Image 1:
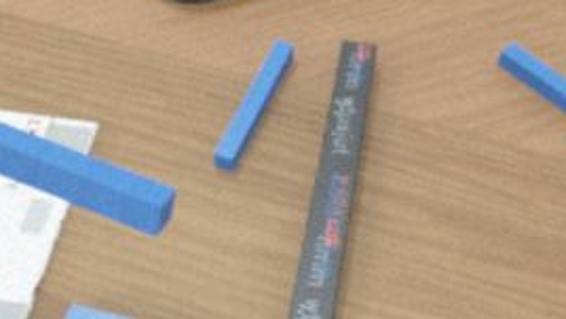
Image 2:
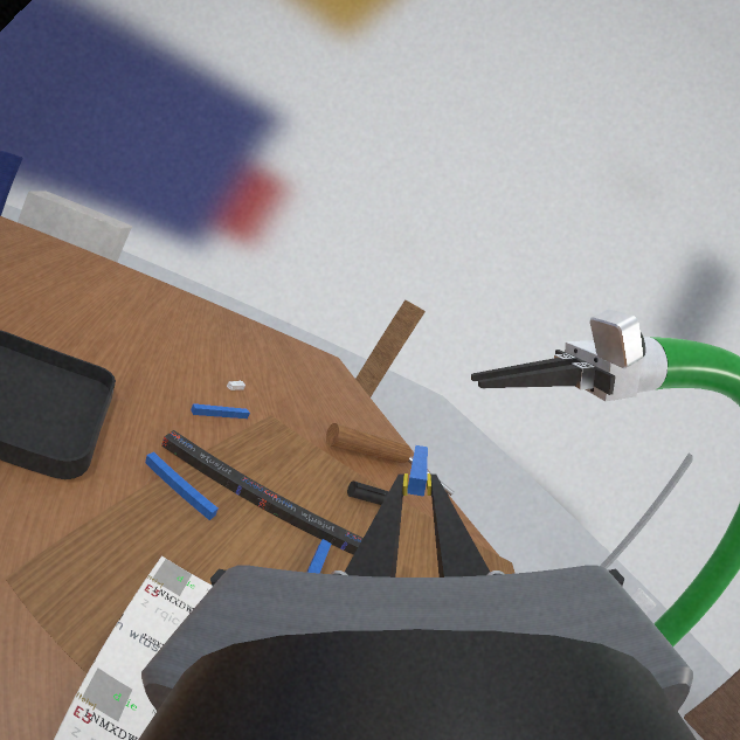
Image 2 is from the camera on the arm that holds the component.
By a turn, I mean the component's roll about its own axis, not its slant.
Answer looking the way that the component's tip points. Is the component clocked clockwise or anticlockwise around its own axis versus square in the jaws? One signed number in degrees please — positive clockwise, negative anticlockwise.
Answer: 10

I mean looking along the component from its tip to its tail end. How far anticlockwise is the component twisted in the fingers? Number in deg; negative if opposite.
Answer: 10

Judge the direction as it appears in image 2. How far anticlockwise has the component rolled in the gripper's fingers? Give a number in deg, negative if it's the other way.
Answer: -10
